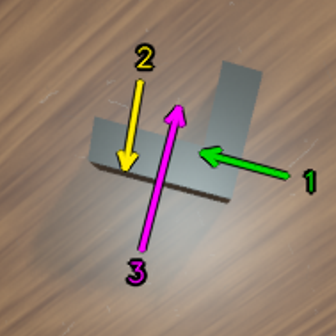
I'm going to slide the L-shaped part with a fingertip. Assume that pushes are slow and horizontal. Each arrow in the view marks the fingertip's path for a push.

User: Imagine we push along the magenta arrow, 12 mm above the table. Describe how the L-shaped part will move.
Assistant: It slides, and turns clockwise by about 35° (seen from above).
